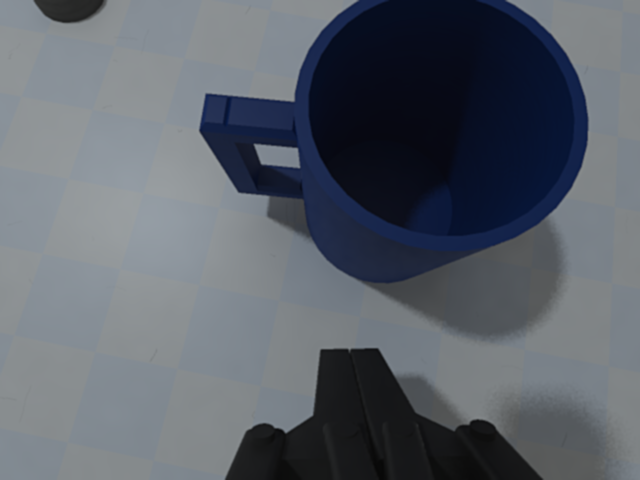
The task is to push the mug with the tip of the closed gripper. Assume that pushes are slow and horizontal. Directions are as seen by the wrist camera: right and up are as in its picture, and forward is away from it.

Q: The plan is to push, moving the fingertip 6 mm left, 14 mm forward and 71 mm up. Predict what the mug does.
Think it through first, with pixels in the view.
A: The push goes from (349, 384) to (329, 164).
In the view, it goes mostly up.
The center of mass is at (381, 177). Projected to the push's height, it's at (387, 164).
The push's line passes left of the center of mass.
Pushing up, left of the center of mass, turns it clockwise.
Answer: It slides, and turns clockwise by about 30° (seen from above).
